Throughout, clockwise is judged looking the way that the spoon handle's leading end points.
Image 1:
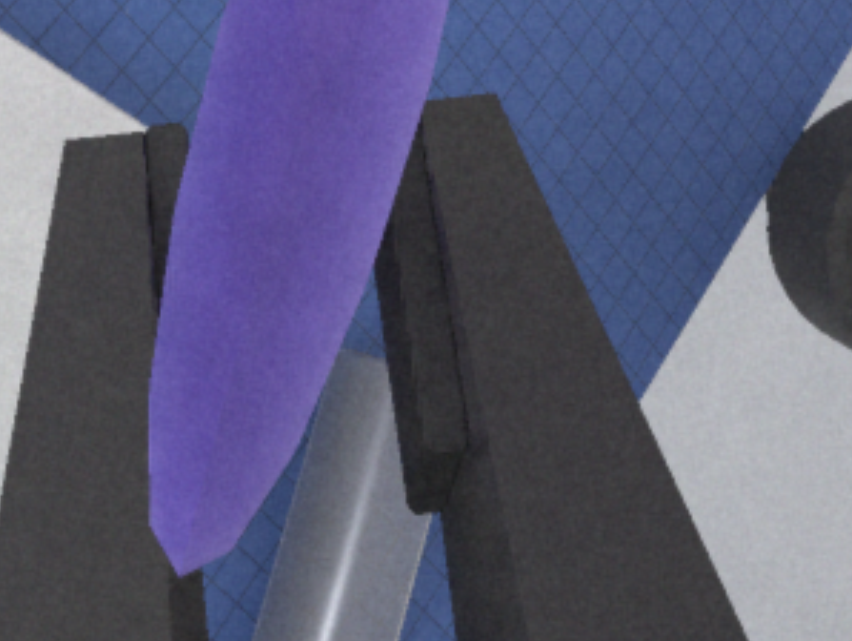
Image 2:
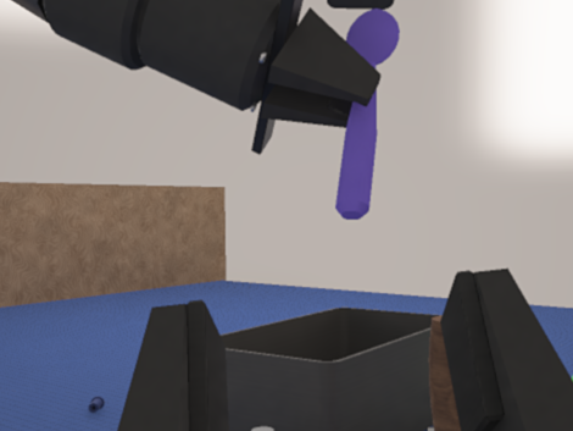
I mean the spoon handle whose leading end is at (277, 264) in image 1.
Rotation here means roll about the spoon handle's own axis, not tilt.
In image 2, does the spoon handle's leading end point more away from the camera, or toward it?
toward

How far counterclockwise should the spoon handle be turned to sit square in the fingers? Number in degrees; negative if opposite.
22.2
